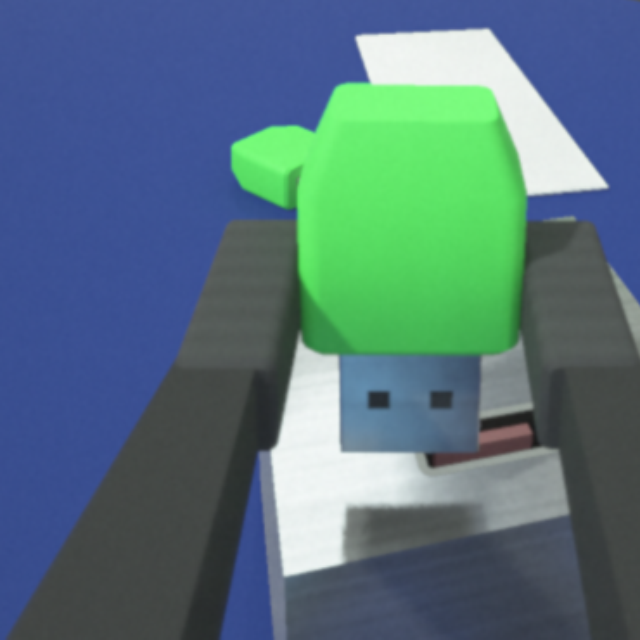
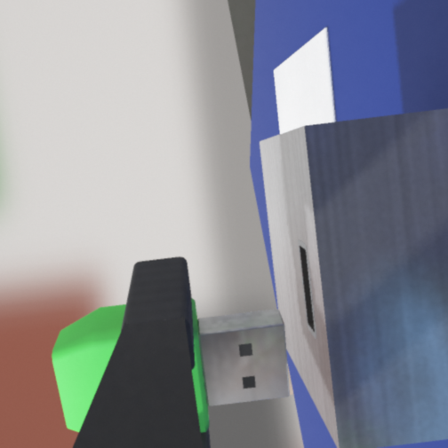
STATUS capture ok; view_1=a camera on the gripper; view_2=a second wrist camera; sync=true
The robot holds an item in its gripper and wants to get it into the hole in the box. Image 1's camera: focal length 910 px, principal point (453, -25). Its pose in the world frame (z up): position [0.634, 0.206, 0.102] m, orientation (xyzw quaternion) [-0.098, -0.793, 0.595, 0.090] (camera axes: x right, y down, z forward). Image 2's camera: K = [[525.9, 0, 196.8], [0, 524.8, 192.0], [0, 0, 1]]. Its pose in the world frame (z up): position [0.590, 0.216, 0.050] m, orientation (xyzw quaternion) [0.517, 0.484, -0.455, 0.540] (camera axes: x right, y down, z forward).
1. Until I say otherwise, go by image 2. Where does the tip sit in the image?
(284, 352)
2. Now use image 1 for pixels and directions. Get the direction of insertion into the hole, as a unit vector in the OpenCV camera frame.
[-0.02, 0.96, 0.28]
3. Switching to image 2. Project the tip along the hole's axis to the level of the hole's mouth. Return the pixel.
(317, 348)
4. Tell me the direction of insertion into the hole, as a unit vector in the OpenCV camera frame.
[0.99, -0.12, 0.00]
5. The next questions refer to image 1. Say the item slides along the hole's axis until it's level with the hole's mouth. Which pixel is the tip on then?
(408, 479)
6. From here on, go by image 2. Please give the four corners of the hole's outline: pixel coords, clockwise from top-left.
(299, 244), (306, 249), (315, 333), (307, 323)
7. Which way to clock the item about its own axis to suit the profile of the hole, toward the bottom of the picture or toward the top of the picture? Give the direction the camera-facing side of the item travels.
up
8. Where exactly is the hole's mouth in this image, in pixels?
(307, 287)
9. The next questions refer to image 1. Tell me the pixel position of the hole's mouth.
(485, 437)
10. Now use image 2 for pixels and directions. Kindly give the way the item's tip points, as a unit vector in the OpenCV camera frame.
[0.99, -0.12, 0.00]
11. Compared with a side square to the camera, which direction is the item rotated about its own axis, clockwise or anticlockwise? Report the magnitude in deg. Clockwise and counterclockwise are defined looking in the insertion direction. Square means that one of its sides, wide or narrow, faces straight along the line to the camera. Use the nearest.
34 degrees clockwise
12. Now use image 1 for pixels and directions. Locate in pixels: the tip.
(409, 435)
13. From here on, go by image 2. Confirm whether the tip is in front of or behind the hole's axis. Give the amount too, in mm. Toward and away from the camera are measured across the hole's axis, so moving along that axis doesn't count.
0.4 mm in front
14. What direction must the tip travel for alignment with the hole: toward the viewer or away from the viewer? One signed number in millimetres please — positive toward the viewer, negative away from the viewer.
-0.4
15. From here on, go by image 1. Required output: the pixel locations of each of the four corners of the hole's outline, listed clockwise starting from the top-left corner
(416, 430), (538, 408), (556, 445), (428, 470)
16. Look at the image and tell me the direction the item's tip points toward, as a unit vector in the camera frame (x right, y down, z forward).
[-0.02, 0.96, 0.28]
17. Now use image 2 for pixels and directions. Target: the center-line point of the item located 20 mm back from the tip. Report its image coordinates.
(147, 368)
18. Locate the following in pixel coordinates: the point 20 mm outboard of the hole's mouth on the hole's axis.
(174, 303)
